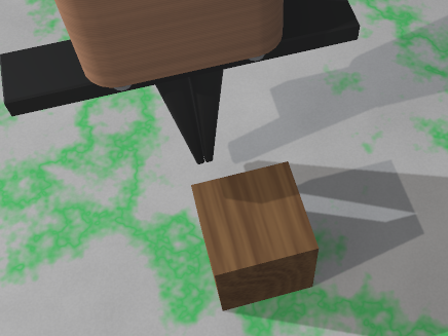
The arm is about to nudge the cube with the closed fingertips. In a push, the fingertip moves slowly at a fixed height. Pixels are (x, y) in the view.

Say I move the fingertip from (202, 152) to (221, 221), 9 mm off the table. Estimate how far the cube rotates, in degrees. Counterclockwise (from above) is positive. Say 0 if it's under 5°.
8
